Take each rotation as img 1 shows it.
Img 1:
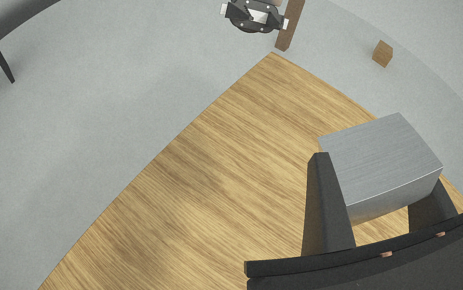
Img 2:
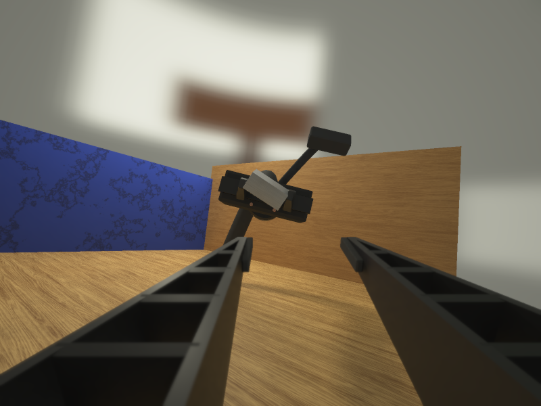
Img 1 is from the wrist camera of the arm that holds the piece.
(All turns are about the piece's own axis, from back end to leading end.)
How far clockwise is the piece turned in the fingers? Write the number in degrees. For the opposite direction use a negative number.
-20
